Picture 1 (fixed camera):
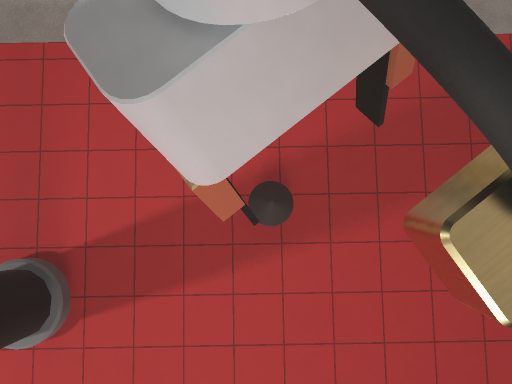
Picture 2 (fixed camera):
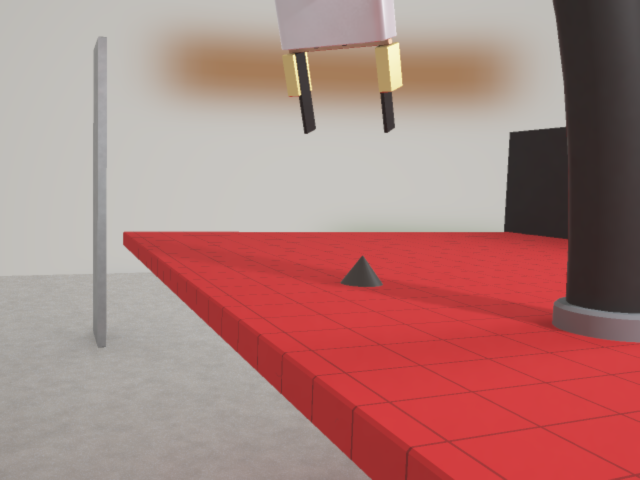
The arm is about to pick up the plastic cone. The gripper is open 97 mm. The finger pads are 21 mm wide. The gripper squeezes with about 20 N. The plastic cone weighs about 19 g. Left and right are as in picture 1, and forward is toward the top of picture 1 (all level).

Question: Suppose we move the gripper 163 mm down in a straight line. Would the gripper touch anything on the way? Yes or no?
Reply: No
